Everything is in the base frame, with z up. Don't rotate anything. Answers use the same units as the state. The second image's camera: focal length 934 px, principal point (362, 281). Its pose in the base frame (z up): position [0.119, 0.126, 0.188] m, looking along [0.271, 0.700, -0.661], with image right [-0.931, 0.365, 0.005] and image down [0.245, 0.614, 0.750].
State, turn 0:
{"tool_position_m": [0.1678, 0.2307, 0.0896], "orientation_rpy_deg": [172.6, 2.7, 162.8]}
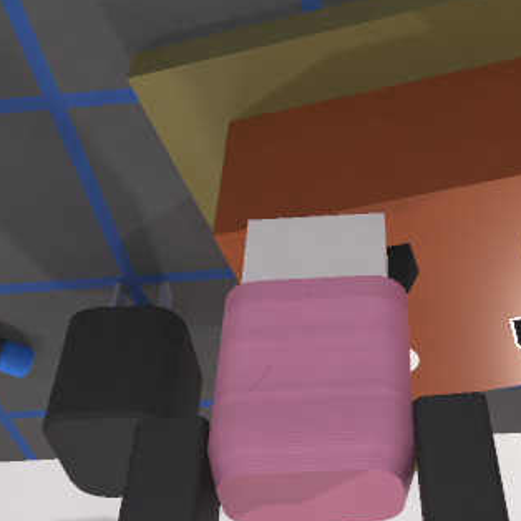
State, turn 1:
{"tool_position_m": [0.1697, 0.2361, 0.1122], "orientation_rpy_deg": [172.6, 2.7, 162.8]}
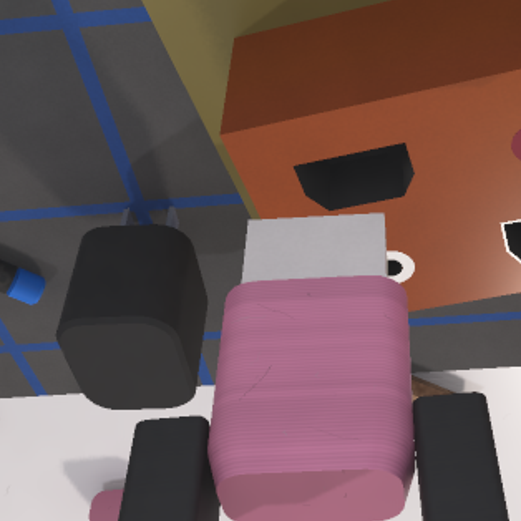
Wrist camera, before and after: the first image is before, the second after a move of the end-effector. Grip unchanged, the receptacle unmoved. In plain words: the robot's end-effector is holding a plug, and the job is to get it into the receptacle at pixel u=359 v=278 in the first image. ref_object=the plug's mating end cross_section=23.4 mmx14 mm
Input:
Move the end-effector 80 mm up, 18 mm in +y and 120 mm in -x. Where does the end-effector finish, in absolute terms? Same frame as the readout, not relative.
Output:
[0.0497, 0.2541, 0.1922]

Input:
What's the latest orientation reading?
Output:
[172.6, 2.7, 162.8]
